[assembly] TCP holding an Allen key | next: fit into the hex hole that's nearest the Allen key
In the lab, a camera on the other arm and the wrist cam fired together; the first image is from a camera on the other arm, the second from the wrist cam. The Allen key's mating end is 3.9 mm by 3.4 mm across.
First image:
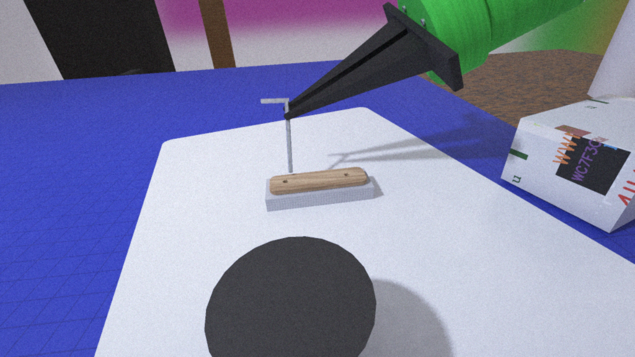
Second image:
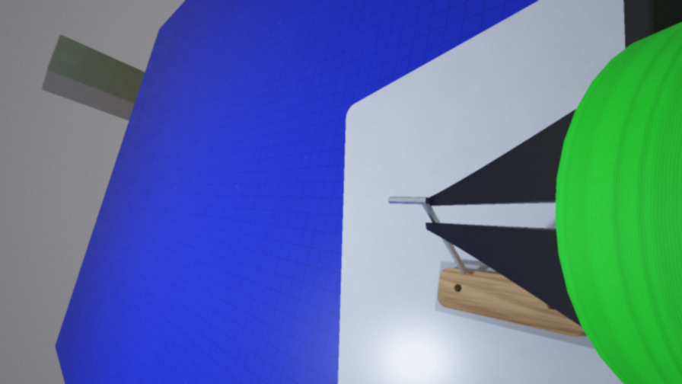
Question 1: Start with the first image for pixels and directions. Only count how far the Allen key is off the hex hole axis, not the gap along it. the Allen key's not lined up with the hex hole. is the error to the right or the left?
to the right
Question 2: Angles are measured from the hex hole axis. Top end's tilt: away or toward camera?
away
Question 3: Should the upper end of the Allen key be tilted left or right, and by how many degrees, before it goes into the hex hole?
Left, 4 degrees
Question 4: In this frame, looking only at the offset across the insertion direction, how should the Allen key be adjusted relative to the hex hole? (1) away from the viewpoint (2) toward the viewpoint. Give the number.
2
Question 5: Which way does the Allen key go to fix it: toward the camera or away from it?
Toward the camera, 9 mm.
